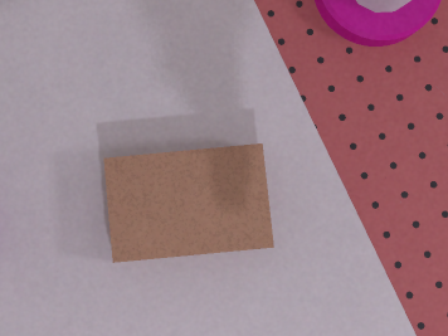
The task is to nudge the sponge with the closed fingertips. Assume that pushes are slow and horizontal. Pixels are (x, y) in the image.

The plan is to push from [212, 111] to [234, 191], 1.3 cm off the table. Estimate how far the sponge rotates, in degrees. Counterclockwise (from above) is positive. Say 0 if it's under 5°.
-33
